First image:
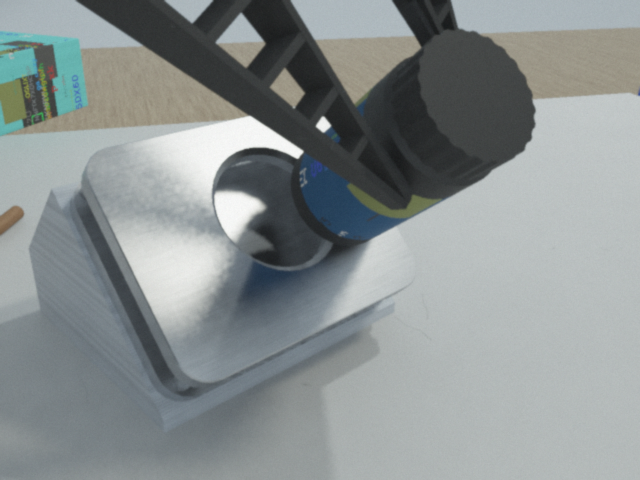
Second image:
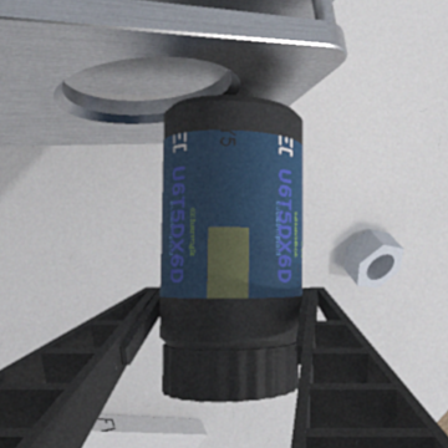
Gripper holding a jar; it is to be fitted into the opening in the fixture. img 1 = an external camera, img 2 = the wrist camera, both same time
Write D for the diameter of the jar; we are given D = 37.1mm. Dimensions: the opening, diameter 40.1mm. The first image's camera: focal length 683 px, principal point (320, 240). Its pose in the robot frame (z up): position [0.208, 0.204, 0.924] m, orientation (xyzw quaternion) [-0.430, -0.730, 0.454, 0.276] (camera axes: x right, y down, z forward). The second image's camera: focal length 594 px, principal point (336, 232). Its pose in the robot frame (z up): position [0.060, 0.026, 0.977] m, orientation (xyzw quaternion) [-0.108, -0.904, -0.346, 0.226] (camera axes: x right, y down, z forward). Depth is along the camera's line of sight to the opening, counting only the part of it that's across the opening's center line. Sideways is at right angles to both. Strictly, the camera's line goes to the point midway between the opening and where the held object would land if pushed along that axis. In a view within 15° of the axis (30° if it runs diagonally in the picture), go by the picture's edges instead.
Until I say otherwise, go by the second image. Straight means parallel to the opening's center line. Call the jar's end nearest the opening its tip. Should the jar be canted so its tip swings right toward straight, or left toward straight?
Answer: Left
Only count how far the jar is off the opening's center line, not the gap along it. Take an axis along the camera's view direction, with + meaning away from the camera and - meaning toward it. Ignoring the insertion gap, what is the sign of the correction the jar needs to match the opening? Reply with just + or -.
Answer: -
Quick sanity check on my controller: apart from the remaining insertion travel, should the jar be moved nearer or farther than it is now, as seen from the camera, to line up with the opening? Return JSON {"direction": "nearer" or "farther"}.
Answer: {"direction": "nearer"}
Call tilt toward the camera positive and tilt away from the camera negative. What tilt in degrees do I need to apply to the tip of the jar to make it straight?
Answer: -3.6°
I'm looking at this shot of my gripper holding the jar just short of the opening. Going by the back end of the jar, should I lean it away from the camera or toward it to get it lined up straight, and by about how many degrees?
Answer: Toward the camera, 3.6°
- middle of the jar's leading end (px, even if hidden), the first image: (339, 193)
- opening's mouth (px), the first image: (277, 206)
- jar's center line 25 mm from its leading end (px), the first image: (377, 166)
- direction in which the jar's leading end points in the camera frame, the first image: [-0.43, 0.27, 0.86]
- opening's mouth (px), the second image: (151, 94)
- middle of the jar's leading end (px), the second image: (234, 113)
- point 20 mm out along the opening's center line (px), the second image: (163, 173)
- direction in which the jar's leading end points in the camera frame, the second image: [0.00, -1.00, 0.07]
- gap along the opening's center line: 3 mm
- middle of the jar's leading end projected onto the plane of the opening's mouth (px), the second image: (232, 102)
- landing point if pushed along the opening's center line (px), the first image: (334, 198)
